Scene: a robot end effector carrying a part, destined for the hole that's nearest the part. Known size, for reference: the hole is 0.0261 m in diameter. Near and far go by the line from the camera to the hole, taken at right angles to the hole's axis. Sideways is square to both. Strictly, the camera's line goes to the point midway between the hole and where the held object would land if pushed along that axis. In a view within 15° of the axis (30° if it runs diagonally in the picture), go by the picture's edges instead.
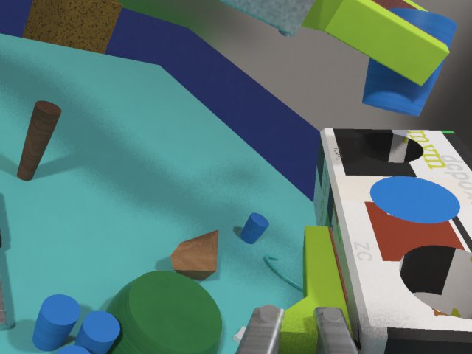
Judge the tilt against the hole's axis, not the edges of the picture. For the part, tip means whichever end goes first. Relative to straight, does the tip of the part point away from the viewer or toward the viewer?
toward
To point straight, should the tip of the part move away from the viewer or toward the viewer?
away
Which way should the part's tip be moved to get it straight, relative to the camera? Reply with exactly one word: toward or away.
away
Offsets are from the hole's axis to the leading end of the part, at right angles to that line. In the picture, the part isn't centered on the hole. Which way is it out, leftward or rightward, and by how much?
Leftward, 1.9 mm
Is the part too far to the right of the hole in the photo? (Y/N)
N
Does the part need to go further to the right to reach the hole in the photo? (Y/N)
Y
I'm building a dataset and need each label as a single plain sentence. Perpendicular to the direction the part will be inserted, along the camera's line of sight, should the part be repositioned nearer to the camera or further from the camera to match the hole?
It should be repositioned nearer to the camera.
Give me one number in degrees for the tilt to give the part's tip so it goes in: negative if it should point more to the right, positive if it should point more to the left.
-7°
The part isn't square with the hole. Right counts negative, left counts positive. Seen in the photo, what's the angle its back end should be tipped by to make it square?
7°
